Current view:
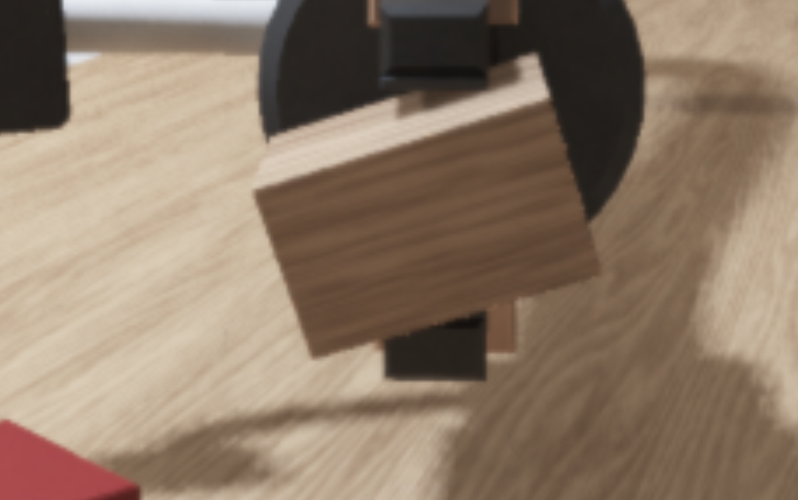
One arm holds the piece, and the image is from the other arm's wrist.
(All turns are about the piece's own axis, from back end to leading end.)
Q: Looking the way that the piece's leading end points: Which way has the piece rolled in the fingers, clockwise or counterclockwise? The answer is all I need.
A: Clockwise
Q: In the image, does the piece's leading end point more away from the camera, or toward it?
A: Toward
